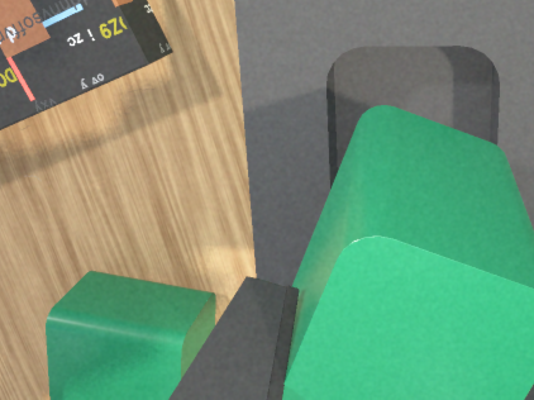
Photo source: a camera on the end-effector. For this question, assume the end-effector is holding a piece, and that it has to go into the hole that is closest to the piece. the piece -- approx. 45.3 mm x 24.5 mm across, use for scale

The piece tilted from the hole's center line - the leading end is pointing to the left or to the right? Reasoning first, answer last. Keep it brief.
Leading end at x=389, y=244
30 mm back along its center line: x=386, y=379
If it were straight, that would be at x=379, y=368
The difference has a component of 7.2 px to the right
At about 8.32 px/mm, that's 7.2 / 8.32 = 0.9 mm
Its rear end leans asin(0.9 / 30) = 2° that way, so its leading end points to the left
So: left

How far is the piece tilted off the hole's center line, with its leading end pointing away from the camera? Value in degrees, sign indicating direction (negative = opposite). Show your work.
If it were straight, the piece would be seen about 29° from end-on
It's seen about 32° from end-on
Its rear end leans 32 - 29 = 3° further from the camera, so its leading end points nearer to the camera
So: -3

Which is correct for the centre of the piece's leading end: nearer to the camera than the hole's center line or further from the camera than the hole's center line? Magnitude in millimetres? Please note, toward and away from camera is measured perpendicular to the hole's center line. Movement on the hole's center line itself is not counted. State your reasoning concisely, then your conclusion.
Leading end at x=389, y=244, hole at x=412, y=182
Gap along the axis ≈ 15.7 mm
Pushed straight in, it lands at x=392, y=202
Its miss has a component of 20.5 px further from the camera
Scale that way ≈ 4.94 px/mm
Offset = 20.5 / 4.94 = 4.1 mm
So: further, 4.1 mm

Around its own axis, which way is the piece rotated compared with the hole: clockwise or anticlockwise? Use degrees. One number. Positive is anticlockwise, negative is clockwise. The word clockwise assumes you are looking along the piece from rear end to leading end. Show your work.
Across its leading end, its midline runs from x=318, y=219 to x=458, y=268
Matched to the hole, that would run from x=314, y=243 to x=464, y=244
So it's rolled about 22° clockwise
So: -22

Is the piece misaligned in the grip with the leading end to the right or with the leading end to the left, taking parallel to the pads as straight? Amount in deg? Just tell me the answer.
right, 3°

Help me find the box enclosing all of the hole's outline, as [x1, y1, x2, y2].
[327, 45, 499, 304]

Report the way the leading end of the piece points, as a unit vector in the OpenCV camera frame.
[0.06, -0.34, 0.94]

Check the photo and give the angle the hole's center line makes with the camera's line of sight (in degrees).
24°

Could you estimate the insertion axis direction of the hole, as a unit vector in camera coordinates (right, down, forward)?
[0.08, -0.29, 0.95]
